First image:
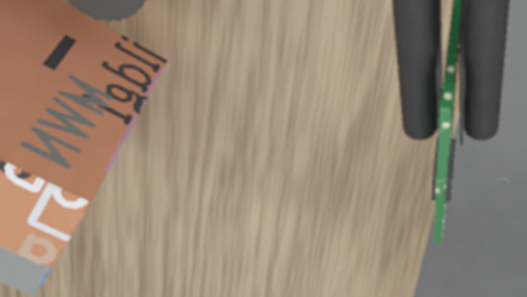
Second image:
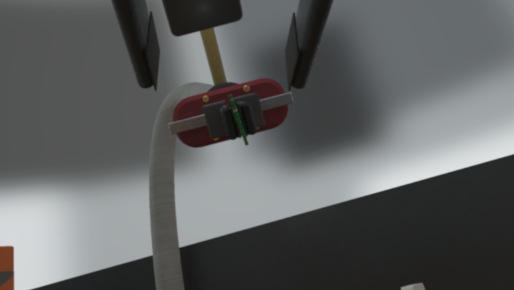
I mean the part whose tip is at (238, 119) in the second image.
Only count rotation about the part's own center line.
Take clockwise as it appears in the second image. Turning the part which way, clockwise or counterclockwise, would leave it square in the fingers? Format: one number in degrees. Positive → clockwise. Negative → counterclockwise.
5
